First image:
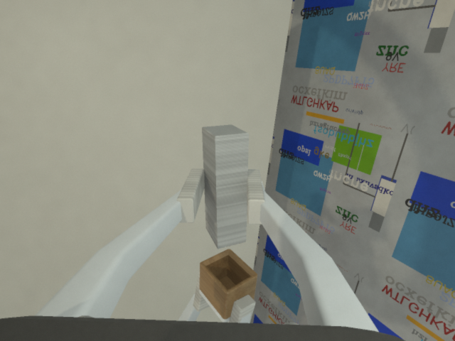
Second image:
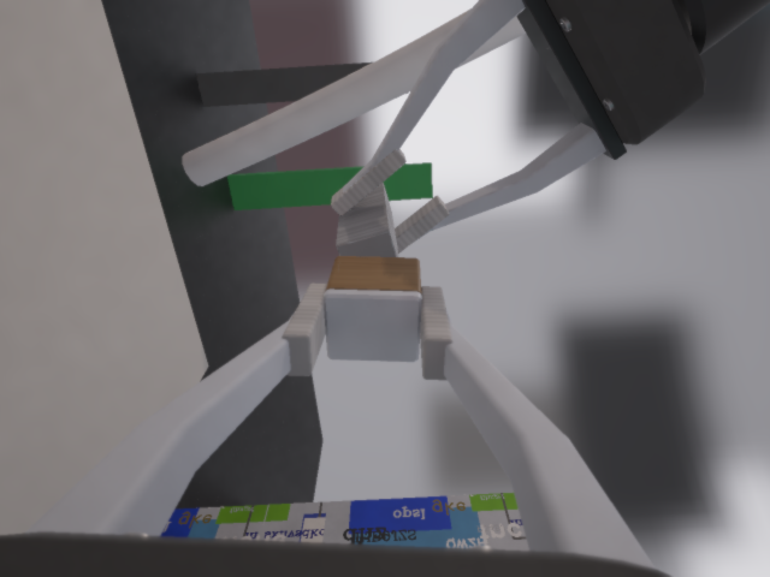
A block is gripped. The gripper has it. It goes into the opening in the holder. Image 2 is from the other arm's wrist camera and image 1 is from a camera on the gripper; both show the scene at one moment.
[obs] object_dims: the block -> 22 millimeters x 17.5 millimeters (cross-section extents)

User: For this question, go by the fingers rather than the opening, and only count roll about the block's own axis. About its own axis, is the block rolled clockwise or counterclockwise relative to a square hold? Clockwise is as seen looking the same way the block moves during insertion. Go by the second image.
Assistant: counterclockwise

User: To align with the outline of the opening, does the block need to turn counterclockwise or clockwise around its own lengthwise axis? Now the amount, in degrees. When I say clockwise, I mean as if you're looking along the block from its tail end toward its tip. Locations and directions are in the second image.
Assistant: counterclockwise, 16 deg

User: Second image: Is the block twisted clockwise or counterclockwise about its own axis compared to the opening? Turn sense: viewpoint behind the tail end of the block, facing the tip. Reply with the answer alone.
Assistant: clockwise

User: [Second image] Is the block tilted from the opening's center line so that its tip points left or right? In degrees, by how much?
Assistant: right, 5 deg

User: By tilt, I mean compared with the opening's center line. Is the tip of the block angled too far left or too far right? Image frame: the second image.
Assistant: Too far right

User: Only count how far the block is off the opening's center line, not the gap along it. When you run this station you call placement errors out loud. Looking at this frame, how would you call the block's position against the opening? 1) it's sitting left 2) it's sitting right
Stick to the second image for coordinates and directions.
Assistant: 1

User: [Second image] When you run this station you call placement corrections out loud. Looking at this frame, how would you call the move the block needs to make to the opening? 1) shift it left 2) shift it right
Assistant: 2
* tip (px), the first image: (225, 235)
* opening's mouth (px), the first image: (228, 268)
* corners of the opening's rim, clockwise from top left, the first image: (206, 263), (228, 252), (251, 273), (227, 287)
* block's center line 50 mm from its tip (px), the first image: (224, 156)
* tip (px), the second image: (368, 257)
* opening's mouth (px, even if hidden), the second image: (377, 287)
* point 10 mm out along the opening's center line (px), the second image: (378, 274)
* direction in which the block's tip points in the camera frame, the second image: [0.05, 0.52, -0.85]
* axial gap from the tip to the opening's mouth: 23.1 mm
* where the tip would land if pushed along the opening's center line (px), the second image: (364, 286)
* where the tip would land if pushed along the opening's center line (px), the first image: (223, 264)

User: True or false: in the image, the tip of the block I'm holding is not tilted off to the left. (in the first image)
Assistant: True

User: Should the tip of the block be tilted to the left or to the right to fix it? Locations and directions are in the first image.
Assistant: The tip should be tilted to the left.
